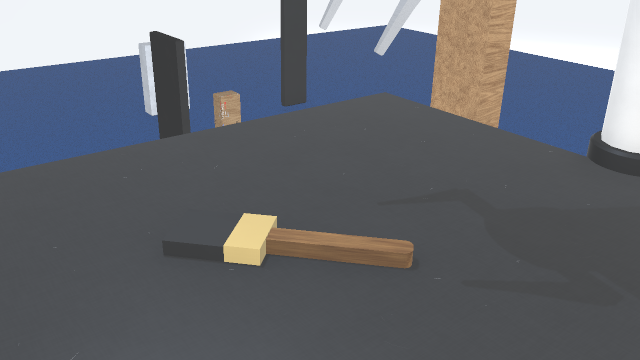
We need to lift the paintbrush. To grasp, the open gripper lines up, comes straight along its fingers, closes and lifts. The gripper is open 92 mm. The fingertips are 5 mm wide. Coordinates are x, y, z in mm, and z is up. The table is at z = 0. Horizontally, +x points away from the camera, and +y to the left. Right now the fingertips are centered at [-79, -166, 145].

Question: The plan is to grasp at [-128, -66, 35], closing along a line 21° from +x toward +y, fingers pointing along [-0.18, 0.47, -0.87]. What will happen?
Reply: The fingers miss it, and close on air.
